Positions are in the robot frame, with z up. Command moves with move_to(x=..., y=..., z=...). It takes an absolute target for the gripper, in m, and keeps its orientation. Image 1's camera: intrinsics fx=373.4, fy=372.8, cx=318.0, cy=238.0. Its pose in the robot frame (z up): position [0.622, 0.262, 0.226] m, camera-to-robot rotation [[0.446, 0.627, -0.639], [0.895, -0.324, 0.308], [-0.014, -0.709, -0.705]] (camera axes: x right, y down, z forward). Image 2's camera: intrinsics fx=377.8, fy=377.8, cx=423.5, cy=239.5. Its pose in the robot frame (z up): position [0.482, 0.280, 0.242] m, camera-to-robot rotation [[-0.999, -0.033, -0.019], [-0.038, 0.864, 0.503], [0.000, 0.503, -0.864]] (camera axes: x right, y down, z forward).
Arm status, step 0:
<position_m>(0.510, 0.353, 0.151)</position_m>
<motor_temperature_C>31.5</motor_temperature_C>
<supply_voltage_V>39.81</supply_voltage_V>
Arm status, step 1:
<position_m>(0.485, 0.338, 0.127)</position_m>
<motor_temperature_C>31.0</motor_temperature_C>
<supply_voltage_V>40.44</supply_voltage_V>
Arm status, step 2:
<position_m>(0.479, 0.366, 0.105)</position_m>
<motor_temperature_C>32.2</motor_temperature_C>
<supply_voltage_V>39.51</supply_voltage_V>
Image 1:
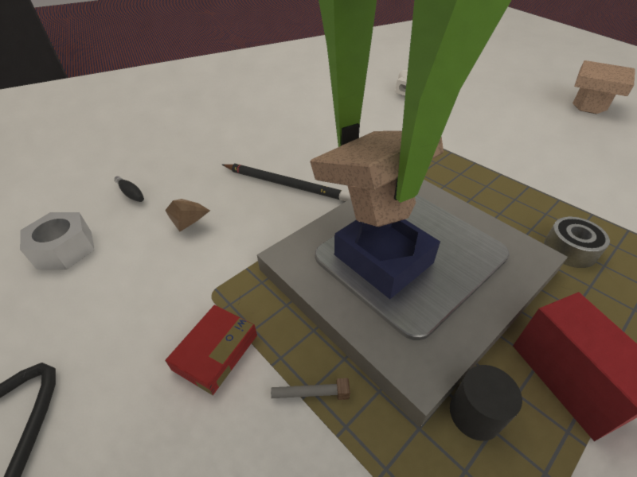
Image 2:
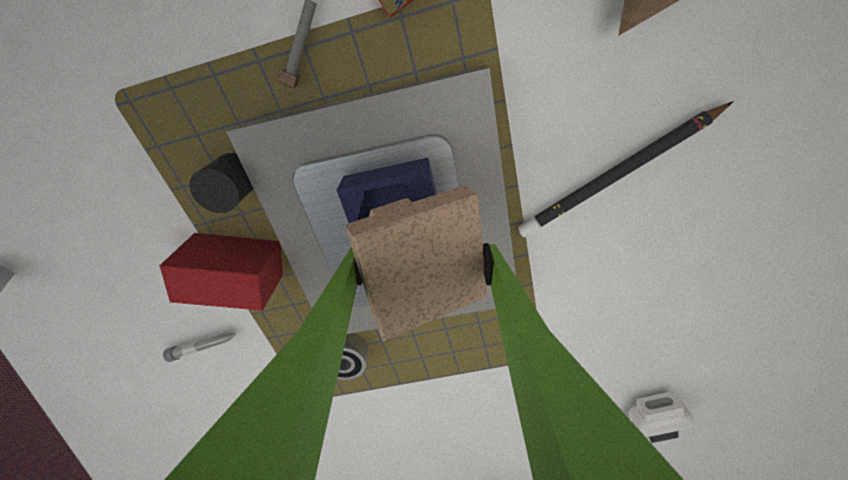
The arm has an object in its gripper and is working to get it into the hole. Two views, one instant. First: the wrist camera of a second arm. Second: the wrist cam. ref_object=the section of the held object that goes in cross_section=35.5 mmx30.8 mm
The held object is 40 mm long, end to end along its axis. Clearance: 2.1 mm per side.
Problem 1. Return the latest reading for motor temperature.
32.2 C
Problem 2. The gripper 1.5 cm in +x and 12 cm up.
move_to(x=0.494, y=0.366, z=0.225)
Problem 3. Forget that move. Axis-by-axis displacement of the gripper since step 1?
(-0.006, 0.028, -0.022)
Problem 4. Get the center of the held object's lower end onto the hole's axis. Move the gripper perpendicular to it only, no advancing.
move_to(x=0.481, y=0.367, z=0.105)
